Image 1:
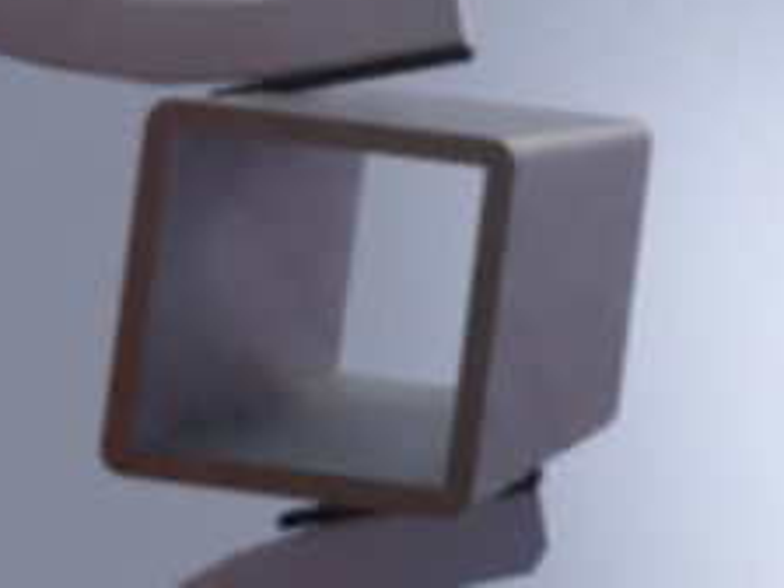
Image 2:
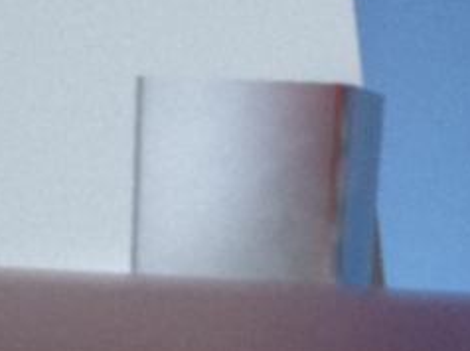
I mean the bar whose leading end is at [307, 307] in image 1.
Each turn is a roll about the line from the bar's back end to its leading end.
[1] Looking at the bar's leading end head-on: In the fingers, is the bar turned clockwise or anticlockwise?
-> Clockwise

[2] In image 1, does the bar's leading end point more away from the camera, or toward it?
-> Toward
